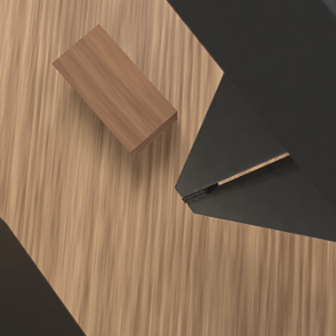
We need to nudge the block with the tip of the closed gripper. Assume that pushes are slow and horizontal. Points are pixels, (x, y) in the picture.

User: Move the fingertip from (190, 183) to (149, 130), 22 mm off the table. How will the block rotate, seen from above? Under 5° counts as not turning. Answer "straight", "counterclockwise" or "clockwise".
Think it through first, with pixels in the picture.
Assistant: In the picture, it goes mostly up.
The center of mass is at (119, 93).
The push's line passes through the center of mass.
Pushing up, through the center of mass, slides it with almost no turn.
Answer: straight
